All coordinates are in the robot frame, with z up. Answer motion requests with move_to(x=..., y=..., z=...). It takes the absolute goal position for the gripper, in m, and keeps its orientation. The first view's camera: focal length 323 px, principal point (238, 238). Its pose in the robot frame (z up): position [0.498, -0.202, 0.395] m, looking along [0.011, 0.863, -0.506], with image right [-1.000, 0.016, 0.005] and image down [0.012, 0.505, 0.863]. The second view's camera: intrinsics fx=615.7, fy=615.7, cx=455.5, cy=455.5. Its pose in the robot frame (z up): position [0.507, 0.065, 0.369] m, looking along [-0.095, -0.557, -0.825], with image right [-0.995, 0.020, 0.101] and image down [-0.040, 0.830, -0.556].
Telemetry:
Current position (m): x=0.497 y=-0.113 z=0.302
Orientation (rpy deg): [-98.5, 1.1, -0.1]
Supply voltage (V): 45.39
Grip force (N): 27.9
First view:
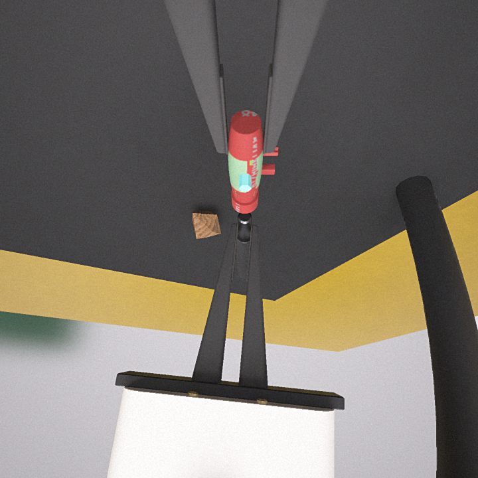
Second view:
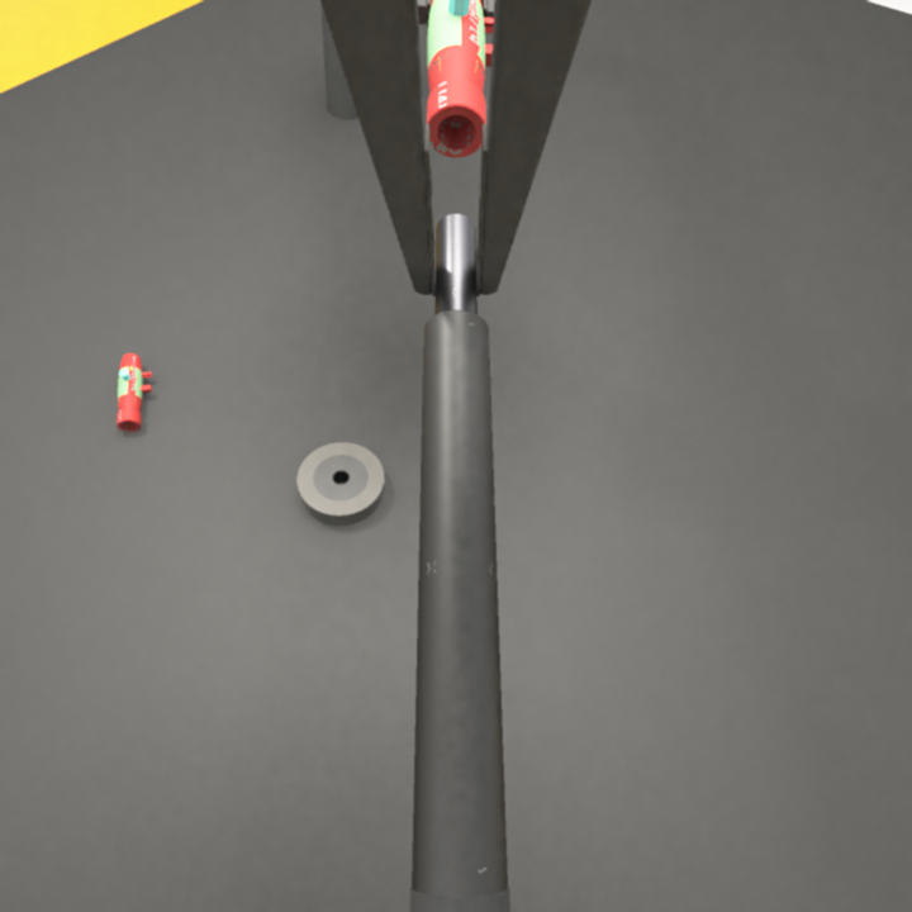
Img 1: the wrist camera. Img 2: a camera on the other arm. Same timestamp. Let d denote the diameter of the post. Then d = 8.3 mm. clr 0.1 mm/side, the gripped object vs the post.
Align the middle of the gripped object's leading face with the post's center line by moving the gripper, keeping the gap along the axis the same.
move_to(x=0.497, y=-0.114, z=0.298)
